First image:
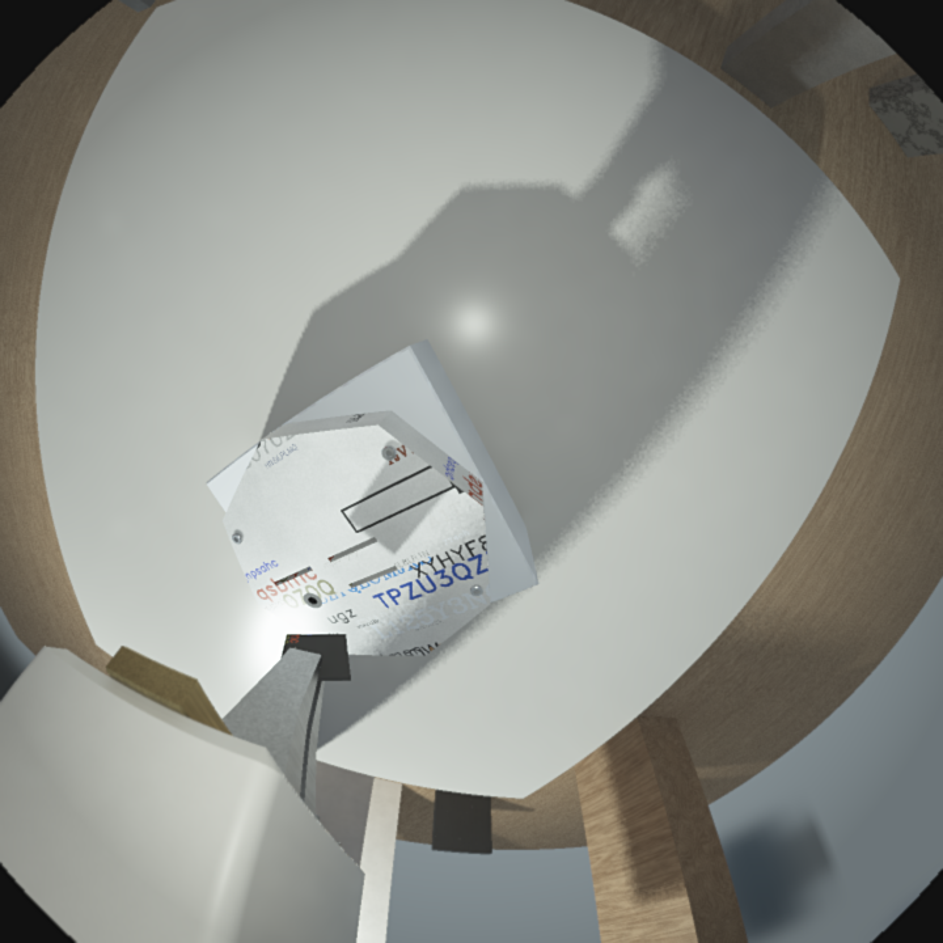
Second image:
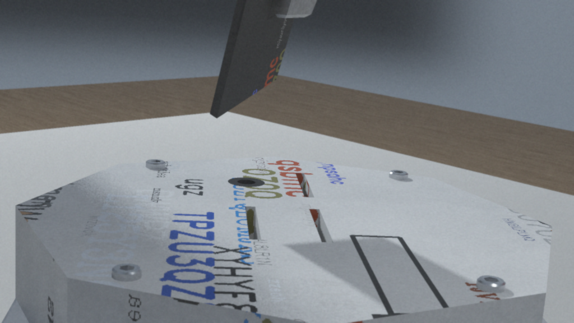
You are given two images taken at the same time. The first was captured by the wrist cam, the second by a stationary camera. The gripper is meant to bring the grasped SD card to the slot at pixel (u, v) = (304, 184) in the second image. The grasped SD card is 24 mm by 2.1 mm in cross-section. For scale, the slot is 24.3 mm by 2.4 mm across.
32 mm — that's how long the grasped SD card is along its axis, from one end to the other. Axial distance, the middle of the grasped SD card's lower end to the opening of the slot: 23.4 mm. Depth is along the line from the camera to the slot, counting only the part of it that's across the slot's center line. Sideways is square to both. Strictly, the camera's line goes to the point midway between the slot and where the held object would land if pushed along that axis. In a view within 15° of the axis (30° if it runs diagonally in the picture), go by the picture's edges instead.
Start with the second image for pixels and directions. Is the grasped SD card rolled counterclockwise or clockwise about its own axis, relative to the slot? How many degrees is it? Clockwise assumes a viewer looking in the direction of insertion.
Clockwise, 35 deg
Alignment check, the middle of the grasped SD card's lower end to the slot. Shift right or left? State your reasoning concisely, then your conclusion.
Leading end at (244, 96), slot at (304, 184)
Gap along the axis ≈ 23.4 mm
Pushed straight in, it lands at (238, 192)
Its miss has a component of 64.7 px left
Scale that way ≈ 4.04 px/mm
Offset = 64.7 / 4.04 = 16.0 mm
Answer: Right
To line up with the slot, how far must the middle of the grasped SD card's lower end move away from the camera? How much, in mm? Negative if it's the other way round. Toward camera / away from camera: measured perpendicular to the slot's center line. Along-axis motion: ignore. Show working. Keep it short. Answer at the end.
The second image: leading end at (244, 96), slot at (304, 184)
The first image: leading end at (316, 636), slot at (292, 576)
Let g be the gap along the axis, d the offset away from the second image's camera, and s the offset to the right in the second image
s ≈ -16.0 mm
In the second image it looks 19.6 mm out along the axis: 0.97 g + 0.25 d + 0.01 s = 19.6
In the first image it looks 19.9 mm across the axis (right is positive): -0.48 d - 0.88 s = 19.9
Solving: g = 23.5 mm, d = -12.1 mm
Answer: 12.1
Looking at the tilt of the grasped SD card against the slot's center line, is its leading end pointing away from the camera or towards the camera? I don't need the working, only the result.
Away
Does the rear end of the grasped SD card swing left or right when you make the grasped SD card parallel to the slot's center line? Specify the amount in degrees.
Left, 11 deg
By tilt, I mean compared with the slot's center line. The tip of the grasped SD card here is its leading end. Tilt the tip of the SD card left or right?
Right
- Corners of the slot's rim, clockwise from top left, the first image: (273, 582), (309, 565), (313, 570), (276, 586)
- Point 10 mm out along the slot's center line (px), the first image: (283, 591)
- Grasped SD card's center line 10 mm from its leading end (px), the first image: (315, 647)
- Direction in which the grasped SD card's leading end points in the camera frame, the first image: [-0.35, -0.05, 0.94]
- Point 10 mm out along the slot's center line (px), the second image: (307, 146)
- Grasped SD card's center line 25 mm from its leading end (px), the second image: (268, 6)
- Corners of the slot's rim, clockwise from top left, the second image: (295, 172), (304, 173), (314, 197), (304, 197)
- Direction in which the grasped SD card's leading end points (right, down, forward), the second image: [-0.24, 0.74, 0.63]
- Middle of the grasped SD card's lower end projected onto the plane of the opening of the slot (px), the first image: (333, 597)
